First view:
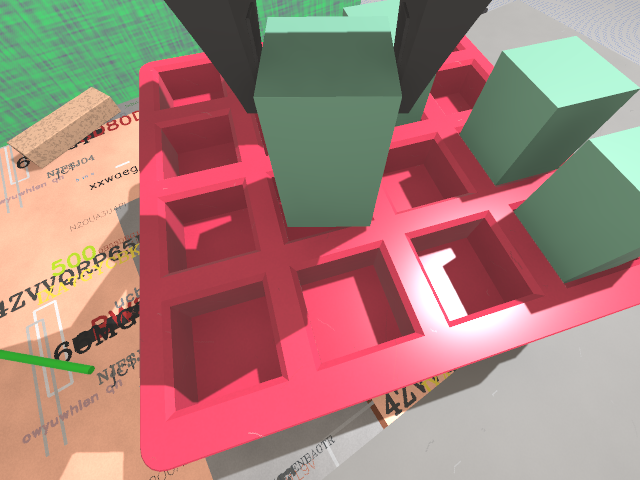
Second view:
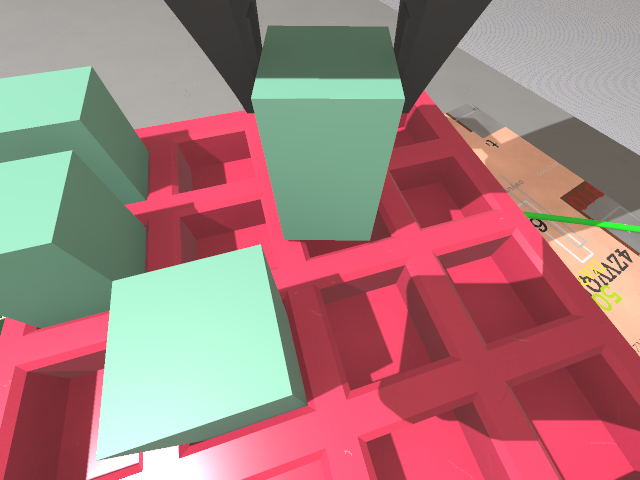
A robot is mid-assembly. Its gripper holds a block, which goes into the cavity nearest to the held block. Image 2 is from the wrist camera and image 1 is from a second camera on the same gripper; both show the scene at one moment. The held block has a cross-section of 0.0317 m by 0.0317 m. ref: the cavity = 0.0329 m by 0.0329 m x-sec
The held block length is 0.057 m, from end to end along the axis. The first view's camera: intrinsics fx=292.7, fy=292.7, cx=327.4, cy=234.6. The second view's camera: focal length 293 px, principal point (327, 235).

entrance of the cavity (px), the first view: (317, 195)
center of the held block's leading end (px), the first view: (328, 193)
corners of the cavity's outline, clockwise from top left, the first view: (270, 174), (342, 157), (368, 217), (287, 239)
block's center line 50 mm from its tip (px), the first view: (327, 78)
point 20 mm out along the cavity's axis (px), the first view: (315, 162)
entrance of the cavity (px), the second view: (338, 210)
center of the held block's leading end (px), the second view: (327, 206)
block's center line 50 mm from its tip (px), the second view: (327, 85)
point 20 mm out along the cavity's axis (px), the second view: (341, 175)
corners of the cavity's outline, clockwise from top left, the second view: (289, 189), (362, 173), (392, 233), (309, 255)
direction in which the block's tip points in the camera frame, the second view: [-0.01, 0.53, 0.85]
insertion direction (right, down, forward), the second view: [-0.01, 0.53, 0.85]
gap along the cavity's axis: 2 mm
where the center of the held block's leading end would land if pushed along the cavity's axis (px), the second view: (327, 209)
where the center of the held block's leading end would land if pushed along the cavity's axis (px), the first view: (328, 196)

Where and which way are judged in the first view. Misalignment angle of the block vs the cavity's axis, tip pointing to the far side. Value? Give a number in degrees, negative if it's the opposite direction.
0

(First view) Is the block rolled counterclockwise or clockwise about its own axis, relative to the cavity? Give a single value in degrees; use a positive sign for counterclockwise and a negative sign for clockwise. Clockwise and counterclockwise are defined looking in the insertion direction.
-17

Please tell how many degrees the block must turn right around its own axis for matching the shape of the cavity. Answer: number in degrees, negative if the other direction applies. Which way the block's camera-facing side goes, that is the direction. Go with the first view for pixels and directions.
17

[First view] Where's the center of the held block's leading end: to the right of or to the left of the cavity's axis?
right
